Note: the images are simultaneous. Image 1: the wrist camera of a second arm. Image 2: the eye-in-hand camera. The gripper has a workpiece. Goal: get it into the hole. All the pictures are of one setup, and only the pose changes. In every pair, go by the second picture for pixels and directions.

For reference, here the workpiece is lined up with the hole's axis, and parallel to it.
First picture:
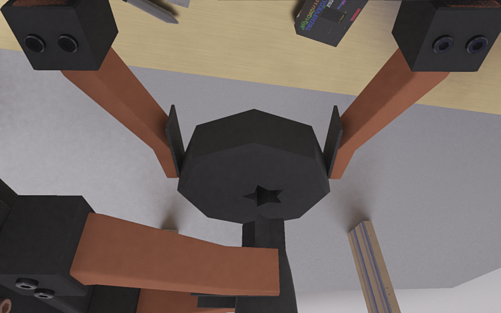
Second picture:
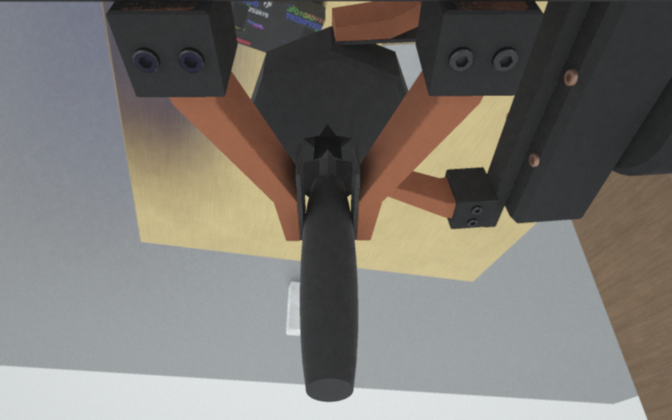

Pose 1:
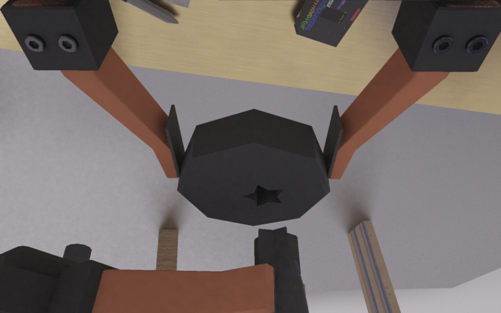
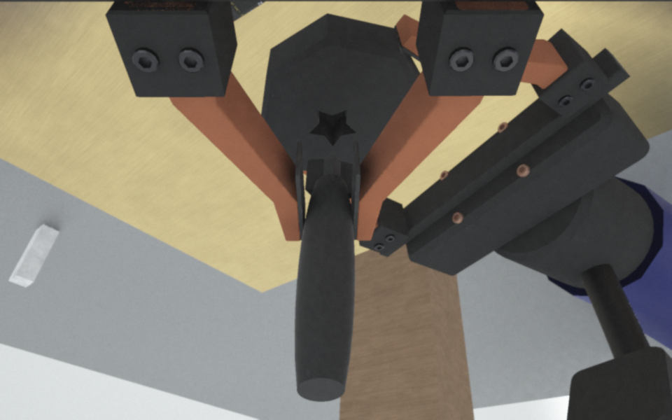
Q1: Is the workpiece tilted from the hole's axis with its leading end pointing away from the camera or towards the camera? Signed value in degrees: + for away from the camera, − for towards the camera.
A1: 0

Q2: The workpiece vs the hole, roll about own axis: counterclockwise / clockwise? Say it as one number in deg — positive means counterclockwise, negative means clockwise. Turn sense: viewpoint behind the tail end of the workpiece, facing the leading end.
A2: 28

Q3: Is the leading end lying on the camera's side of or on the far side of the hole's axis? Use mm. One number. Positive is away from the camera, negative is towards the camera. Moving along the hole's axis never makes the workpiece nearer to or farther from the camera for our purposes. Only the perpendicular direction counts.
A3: 3.6

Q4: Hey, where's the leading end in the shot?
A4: x=331, y=167

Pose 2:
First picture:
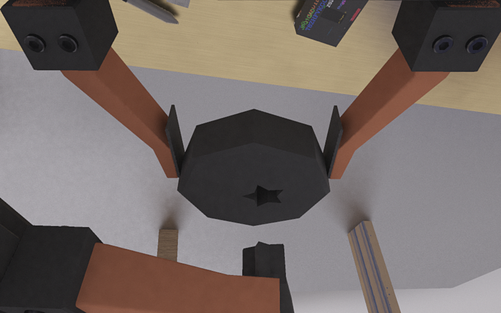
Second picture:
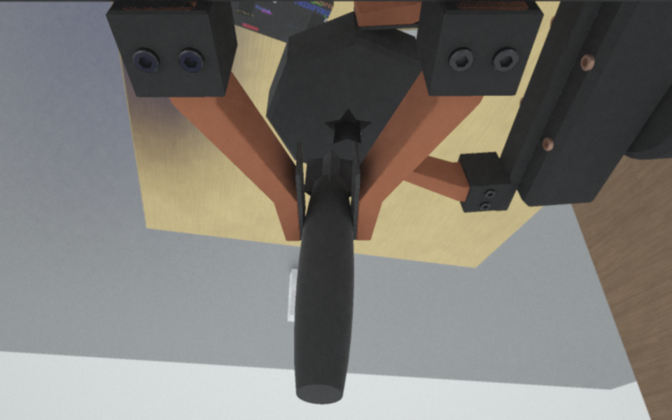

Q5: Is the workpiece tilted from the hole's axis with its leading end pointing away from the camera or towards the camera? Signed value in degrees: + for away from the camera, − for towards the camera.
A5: -1

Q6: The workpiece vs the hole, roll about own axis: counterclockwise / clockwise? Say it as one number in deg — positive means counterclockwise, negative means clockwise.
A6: 0

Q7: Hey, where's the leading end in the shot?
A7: x=331, y=165

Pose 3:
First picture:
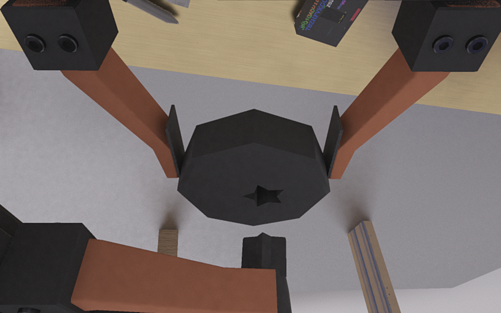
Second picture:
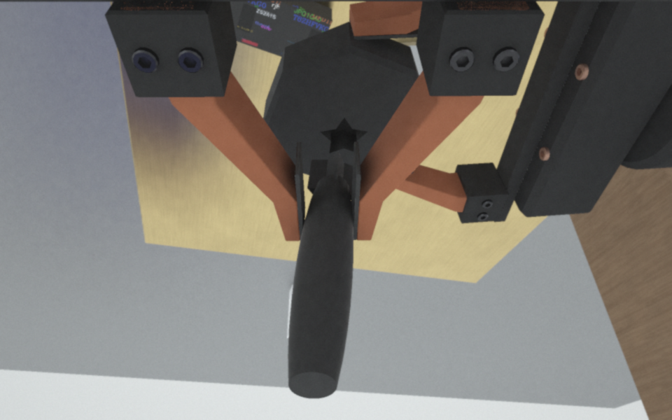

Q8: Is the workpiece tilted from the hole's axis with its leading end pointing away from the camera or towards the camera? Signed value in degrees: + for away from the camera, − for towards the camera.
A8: 2

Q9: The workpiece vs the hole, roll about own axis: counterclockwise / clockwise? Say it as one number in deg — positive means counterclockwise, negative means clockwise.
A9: -10

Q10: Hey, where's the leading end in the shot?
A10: x=334, y=169

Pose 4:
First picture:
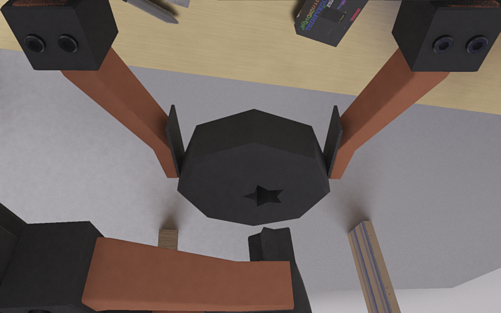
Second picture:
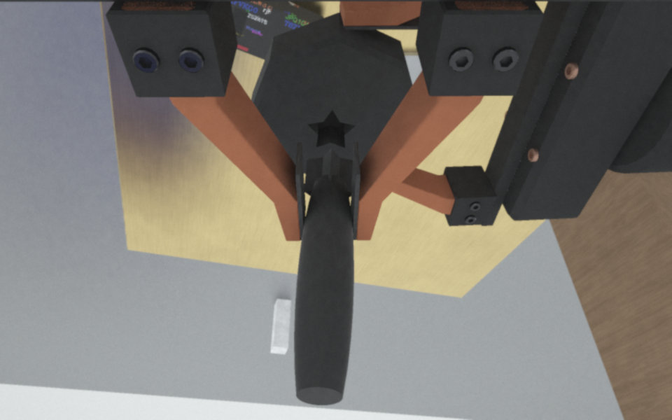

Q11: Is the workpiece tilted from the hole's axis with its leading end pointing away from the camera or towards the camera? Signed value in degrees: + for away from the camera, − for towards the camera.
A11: -6

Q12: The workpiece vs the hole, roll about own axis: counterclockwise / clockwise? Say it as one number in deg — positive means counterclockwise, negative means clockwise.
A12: 2

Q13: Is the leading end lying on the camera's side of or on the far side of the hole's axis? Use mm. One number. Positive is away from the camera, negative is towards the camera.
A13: 1.9

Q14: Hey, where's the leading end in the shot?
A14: x=331, y=164

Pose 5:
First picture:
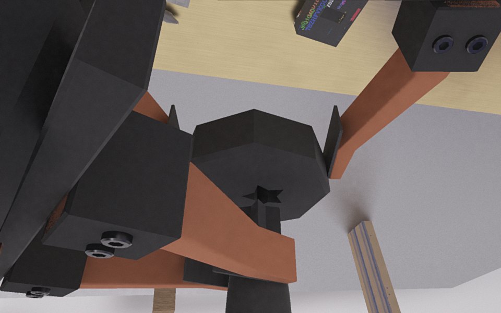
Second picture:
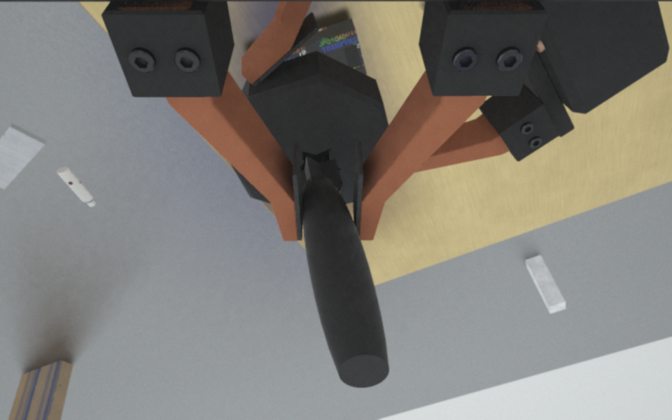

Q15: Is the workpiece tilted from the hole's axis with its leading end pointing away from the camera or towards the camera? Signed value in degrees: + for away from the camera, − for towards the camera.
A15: 4

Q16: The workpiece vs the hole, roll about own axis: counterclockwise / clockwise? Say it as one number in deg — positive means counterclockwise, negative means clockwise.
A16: -16

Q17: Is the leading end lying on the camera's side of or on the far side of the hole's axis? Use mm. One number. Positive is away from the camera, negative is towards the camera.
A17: -2.4

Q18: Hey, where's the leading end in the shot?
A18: x=316, y=173
